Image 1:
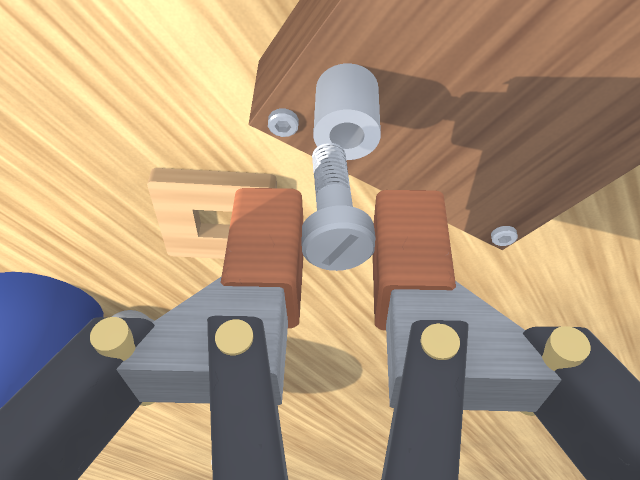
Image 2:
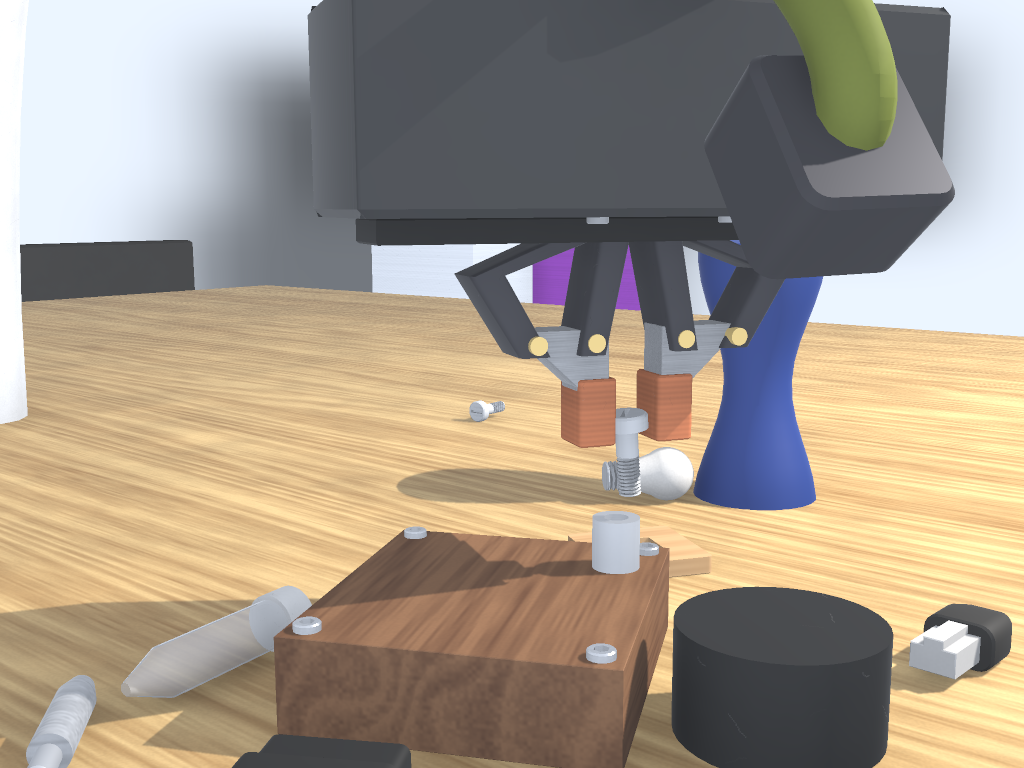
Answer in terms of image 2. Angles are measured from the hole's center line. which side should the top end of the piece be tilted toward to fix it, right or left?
right
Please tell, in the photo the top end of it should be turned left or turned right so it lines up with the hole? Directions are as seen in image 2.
right
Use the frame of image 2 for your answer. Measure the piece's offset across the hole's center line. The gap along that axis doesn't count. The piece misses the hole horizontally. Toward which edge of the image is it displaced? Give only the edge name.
right
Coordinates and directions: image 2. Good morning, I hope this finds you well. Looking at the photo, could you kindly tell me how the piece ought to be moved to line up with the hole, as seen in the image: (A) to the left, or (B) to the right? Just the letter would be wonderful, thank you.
A
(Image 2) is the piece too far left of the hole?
no
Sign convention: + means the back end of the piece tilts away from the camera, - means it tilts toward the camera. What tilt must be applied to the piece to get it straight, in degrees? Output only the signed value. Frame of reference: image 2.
+5
